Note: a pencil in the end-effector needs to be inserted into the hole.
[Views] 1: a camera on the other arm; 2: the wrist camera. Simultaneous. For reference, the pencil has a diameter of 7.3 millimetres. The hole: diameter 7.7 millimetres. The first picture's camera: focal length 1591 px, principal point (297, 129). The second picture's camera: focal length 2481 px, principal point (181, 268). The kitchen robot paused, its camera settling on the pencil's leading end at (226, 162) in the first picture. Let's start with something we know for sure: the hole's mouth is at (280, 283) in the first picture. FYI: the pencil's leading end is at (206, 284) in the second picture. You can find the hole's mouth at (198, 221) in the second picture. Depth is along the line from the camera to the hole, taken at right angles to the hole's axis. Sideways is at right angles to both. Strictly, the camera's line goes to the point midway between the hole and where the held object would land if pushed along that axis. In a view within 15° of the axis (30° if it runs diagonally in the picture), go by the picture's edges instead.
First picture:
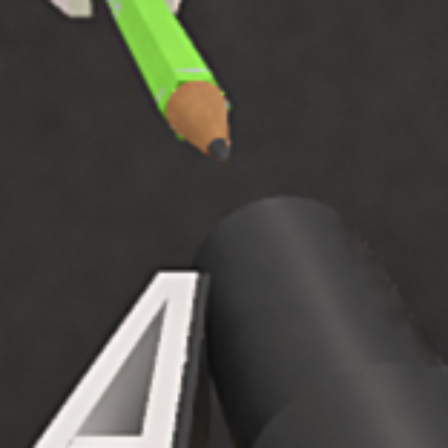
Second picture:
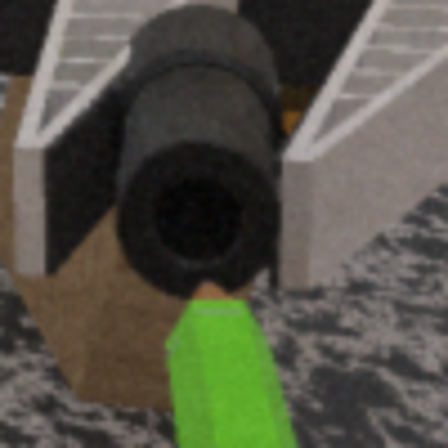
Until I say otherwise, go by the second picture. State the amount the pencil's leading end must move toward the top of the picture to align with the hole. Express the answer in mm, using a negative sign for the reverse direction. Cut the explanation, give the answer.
-2
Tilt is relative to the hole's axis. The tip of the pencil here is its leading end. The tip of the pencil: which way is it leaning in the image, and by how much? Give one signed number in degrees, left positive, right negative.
2°
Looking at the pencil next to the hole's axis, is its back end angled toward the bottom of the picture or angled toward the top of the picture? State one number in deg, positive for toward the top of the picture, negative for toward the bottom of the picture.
2
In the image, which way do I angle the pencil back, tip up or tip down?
Tip up
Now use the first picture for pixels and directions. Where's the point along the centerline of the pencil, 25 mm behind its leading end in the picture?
(183, 86)
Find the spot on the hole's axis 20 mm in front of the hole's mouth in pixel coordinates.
(242, 201)
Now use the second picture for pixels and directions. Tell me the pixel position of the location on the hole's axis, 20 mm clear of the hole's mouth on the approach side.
(198, 284)
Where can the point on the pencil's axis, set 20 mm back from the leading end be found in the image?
(219, 354)
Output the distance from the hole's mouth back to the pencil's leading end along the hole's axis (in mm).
26 mm
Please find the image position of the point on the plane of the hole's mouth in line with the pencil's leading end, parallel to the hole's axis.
(204, 201)
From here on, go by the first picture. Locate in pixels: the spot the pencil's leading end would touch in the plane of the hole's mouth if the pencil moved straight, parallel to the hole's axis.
(274, 263)
